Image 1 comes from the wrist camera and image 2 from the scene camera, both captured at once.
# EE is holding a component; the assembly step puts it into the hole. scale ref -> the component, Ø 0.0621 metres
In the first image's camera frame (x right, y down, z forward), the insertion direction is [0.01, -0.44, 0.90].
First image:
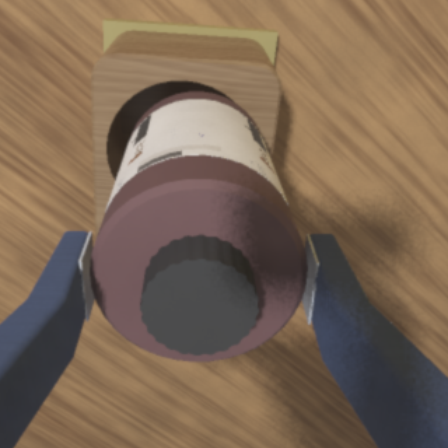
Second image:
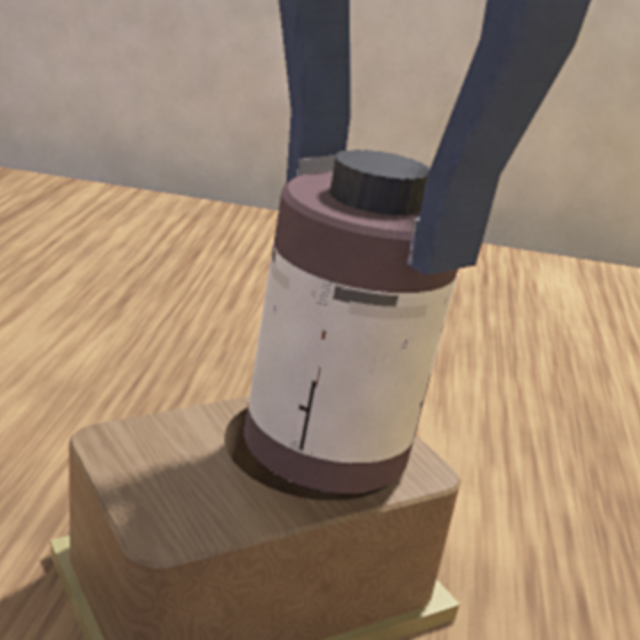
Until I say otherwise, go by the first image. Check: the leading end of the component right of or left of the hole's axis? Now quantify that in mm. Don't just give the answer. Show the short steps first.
Leading end at [196, 157], hole at [181, 153]
Gap along the axis ≈ 3.8 mm
Pushed straight in, it lands at [196, 154]
Its miss has a component of 15.4 px right
Scale that way ≈ 2.16 px/mm
Offset = 15.4 / 2.16 = 7.1 mm
=> 7.1 mm right

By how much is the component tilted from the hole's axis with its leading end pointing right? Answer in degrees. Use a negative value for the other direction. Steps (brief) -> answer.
Leading end at [196, 157]
50 mm back along its center line: [197, 206]
If it were straight, that would be at [195, 211]
The difference has a component of 1.6 px right
At about 2.72 px/mm, that's 1.6 / 2.72 = 0.6 mm
Its back end leans asin(0.6 / 50) = 1° that way, so its leading end points left
=> -1

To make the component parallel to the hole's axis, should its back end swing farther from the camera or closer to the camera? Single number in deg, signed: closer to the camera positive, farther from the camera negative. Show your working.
If it were straight, the component would be seen about 24° from end-on
It's seen about 21° from end-on
Its back end leans 24 - 21 = 3° closer to the camera, so its leading end points farther from the camera
=> -3
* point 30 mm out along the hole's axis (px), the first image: [178, 182]
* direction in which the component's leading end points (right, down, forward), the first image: [-0.01, -0.41, 0.91]
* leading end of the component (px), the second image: [325, 445]
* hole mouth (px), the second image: [313, 444]
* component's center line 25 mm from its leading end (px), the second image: [337, 388]
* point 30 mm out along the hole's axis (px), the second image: [323, 376]
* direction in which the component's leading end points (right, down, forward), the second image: [-0.12, 0.88, 0.45]
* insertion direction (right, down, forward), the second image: [-0.08, 0.88, 0.46]
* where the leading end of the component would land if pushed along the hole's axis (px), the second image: [323, 454]
